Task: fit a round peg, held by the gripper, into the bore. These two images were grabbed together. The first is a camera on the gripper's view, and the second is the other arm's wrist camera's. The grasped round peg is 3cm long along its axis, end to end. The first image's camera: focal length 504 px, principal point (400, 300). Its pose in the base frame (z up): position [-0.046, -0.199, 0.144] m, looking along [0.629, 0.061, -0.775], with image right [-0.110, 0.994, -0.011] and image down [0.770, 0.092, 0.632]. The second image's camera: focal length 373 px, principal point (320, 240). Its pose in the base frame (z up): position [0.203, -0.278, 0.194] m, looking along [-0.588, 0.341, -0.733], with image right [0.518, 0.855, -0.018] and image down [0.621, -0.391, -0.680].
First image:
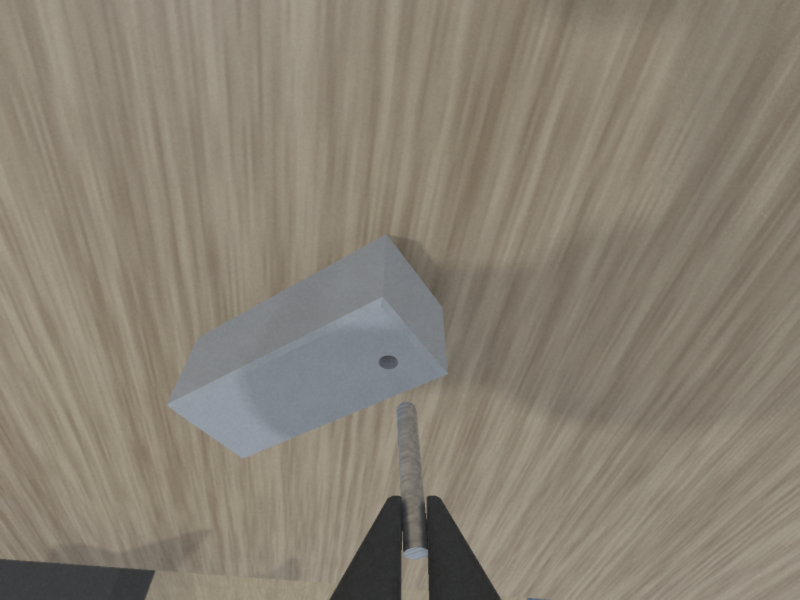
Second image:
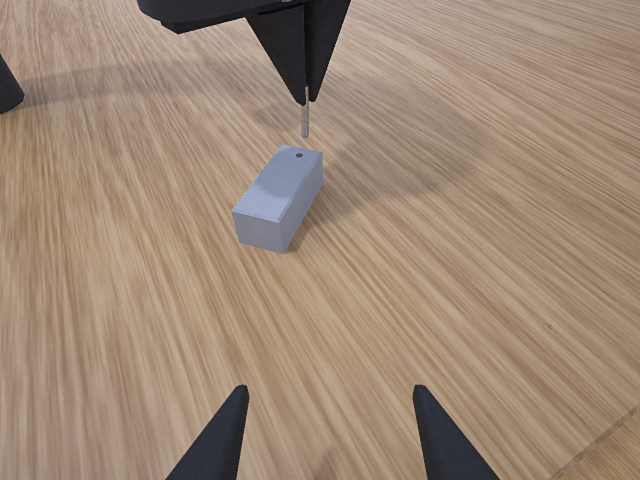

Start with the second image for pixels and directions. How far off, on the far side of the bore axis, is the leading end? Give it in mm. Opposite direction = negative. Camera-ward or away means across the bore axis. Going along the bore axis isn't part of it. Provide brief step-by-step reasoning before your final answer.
The second image: leading end at (305, 138), bore at (299, 155)
The first image: leading end at (406, 403), bore at (388, 362)
Let g be the gap along the axis, d the offset away from the second image's camera, and s the offset to the right in the second image
s ≈ 4.0 mm
In the second image it looks 9.4 mm out along the axis: 0.83 g + 0.56 d - 0.01 s = 9.4
In the first image it looks 8.4 mm out along the axis: 0.72 g - 0.59 d + 0.36 s = 8.4
Solving: g = 10.6 mm, d = 1.1 mm
Answer: 1.1

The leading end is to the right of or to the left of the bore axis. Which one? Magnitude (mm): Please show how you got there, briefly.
Leading end at (305, 138), bore at (299, 155)
Gap along the axis ≈ 10.6 mm
Pushed straight in, it lands at (305, 153)
Its miss has a component of 6.7 px to the right
Scale that way ≈ 1.69 px/mm
Offset = 6.7 / 1.69 = 4.0 mm
Answer: Right, 4.0 mm

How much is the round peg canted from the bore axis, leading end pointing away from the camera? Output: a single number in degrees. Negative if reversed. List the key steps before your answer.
If it were straight, the round peg would be seen about 58° from end-on
It's seen about 60° from end-on
Its tail end leans 60 - 58 = 2° further from the camera, so its leading end points nearer to the camera
Answer: -2
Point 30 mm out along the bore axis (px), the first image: (383, 486)
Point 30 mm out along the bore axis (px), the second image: (296, 107)
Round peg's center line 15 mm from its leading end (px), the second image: (305, 113)
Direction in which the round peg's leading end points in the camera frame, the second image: [-0.02, 0.71, 0.71]
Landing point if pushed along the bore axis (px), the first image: (406, 366)

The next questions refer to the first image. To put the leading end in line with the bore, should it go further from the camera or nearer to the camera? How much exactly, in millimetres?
Nearer, 1.1 mm

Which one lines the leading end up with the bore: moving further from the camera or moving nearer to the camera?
Nearer
